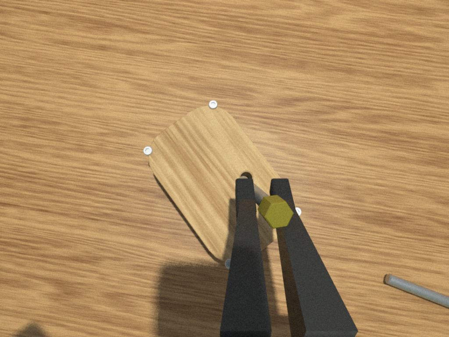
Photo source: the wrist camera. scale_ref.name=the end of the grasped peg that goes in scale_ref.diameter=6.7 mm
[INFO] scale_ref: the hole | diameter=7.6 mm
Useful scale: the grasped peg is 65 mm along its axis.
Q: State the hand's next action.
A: Swing the grasped peg's top 8.9 degrees to the left and 19.5 degrees toward the top of the picture, pivoting on its tip. Shift the grasped peg 2.8 mm to the right and 3.5 mm toward the top of the picture. Then push it straight in.
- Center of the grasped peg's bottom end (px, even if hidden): (242, 181)
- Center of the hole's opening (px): (246, 177)
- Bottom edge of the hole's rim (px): (246, 183)
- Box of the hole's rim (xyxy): [240, 171, 252, 183]
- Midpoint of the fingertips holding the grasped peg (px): (261, 185)
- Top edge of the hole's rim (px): (246, 171)
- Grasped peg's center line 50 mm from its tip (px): (268, 204)
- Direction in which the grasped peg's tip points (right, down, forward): [-0.16, -0.18, 0.97]
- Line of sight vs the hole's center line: 9.6 degrees
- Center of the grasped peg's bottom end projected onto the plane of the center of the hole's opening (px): (241, 183)
